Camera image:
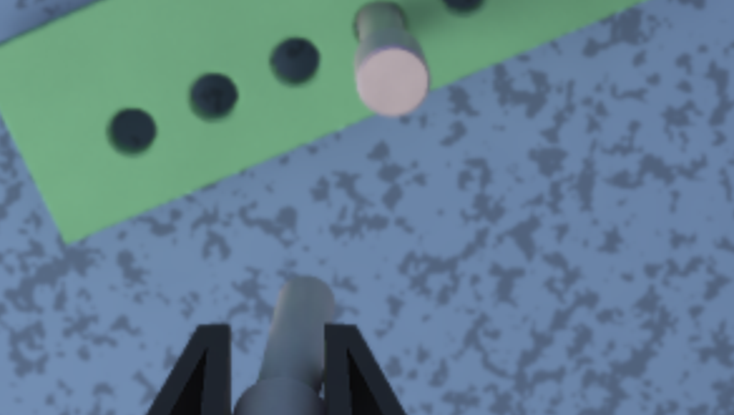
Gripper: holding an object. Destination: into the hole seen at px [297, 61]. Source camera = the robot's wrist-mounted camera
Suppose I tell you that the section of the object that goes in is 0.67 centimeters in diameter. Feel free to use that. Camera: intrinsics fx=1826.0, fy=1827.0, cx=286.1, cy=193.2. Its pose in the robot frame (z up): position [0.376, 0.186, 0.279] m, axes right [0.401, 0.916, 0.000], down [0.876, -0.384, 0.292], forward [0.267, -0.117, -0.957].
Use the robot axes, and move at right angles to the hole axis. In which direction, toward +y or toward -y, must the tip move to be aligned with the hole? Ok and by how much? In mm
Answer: +y, 4.4 mm
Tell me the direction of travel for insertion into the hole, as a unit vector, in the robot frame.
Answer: [0.00, 0.00, -1.00]
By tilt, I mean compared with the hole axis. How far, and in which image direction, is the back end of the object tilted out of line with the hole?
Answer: 5° to the left
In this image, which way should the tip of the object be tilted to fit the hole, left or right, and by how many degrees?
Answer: Left, 5 degrees
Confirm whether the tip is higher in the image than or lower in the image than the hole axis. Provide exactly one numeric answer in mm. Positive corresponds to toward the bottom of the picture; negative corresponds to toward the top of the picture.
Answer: 12.7
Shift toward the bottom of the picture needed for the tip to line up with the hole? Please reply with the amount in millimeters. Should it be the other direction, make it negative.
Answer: -12.7
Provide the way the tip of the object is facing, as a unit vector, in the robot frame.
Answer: [0.04, 0.07, -1.00]
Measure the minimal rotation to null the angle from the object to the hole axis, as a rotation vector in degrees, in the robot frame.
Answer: [-4, 2, 0]
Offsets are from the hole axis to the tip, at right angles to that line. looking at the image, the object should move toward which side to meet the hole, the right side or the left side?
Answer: the left side
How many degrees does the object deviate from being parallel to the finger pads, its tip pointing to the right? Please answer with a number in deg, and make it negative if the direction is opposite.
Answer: 5
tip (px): [306, 301]
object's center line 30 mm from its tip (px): [285, 404]
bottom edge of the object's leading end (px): [306, 328]
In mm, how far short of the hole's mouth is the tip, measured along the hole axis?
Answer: Can't tell exactly from nearly end-on: about 53 to 82 mm. A look from the side would settle it.
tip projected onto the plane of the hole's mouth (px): [301, 142]
